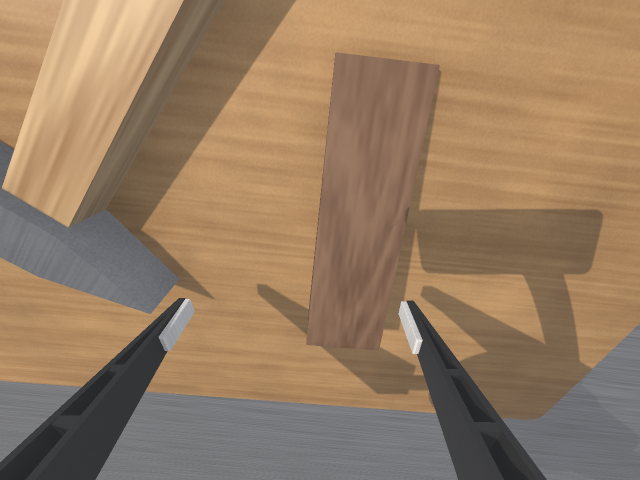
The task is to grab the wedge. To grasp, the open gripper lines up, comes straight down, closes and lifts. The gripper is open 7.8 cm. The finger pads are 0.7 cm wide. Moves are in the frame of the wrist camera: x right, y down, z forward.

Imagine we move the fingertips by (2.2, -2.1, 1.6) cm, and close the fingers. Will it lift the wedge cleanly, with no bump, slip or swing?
Yes
